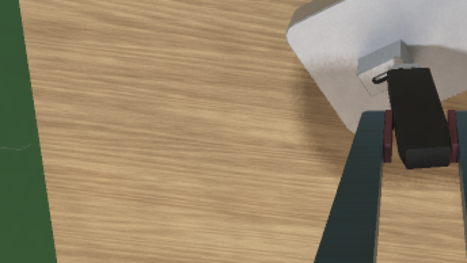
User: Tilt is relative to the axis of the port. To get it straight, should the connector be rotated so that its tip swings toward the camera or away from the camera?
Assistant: Toward the camera

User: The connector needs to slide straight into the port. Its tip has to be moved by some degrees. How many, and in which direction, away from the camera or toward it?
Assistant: 5.5 degrees, toward the camera.

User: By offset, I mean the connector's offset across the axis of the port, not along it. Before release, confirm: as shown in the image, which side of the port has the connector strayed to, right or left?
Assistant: Right

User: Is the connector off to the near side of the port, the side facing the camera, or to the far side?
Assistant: near

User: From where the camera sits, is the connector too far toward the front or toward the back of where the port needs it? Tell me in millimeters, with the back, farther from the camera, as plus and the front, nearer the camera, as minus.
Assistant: -5 mm

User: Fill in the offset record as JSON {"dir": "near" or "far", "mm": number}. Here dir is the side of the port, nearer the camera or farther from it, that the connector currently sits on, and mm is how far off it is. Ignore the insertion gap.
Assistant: {"dir": "near", "mm": 5}

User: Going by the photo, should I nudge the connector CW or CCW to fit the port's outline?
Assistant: Nudge it 27.5° CCW.

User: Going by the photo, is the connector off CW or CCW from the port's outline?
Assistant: It's off 27.5° CW.

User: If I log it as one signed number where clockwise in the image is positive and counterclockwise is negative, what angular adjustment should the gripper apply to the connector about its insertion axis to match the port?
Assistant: -27.5°

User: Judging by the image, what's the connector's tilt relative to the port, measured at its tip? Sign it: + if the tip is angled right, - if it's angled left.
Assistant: -6.6°
